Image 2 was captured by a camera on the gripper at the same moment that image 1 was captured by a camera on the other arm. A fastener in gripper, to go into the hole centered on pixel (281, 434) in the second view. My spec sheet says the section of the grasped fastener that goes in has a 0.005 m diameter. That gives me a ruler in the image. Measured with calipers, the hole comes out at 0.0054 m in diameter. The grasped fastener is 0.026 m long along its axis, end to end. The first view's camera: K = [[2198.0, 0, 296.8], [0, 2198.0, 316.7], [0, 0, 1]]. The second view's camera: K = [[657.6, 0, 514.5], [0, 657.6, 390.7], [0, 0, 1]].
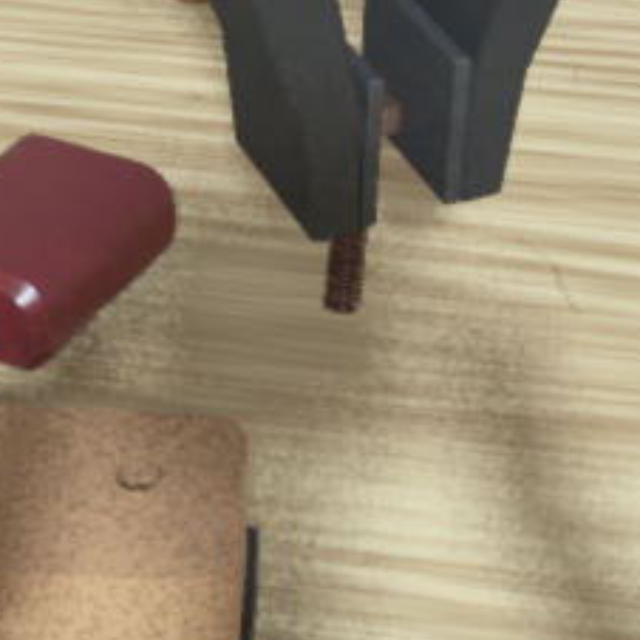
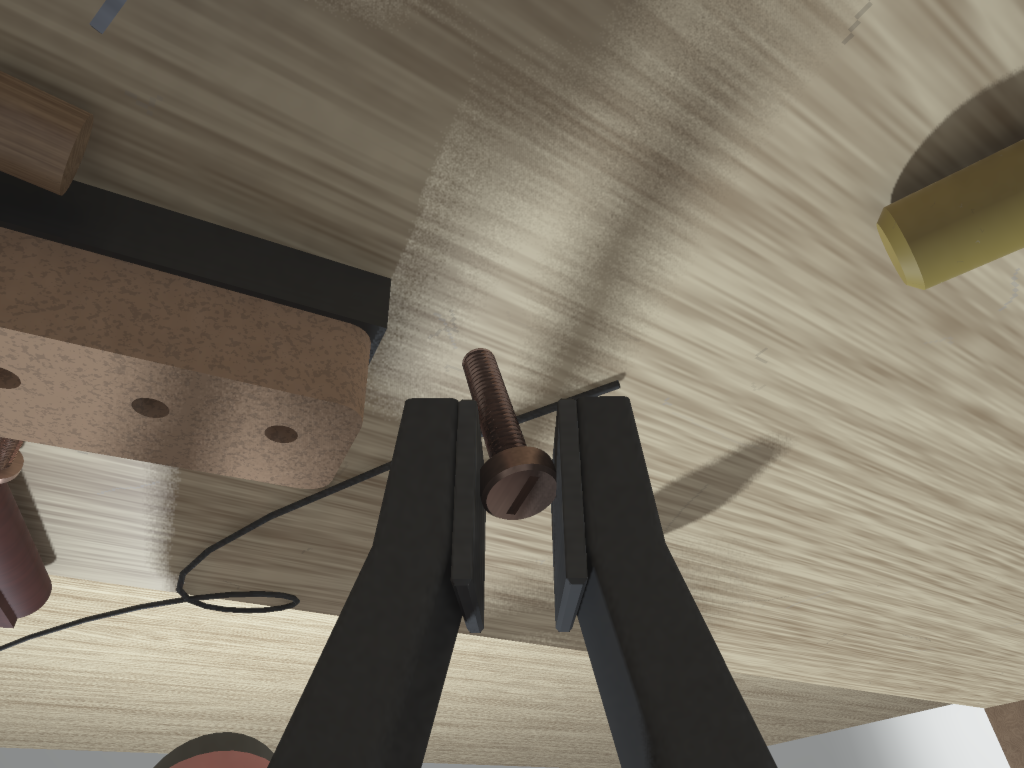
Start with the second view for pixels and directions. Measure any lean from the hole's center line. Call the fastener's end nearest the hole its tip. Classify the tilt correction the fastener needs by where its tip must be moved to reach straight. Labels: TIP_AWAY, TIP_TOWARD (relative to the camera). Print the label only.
TIP_TOWARD
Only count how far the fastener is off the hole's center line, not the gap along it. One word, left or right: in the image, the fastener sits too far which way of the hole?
right
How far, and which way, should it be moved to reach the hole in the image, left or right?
29.1 mm left
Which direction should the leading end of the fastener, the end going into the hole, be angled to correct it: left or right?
right
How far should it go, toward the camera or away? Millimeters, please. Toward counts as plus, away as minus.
-26.4 mm
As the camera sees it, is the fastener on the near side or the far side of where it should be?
the near side
